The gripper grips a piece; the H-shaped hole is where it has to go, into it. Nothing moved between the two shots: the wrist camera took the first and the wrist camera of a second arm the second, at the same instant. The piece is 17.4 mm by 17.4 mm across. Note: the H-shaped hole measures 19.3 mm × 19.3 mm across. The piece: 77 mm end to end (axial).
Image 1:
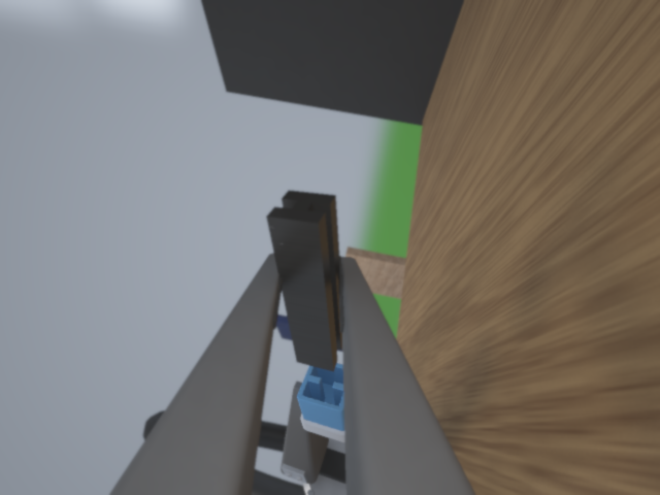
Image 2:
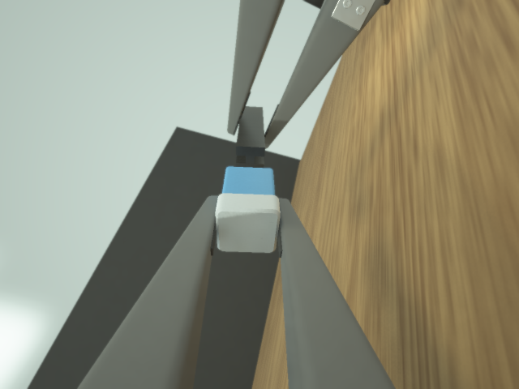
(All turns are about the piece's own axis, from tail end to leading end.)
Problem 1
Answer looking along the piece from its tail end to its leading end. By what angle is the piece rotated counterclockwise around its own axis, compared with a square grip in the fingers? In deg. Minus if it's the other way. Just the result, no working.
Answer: -19

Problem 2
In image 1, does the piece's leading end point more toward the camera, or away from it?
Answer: Away

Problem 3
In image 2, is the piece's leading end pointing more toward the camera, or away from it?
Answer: Toward
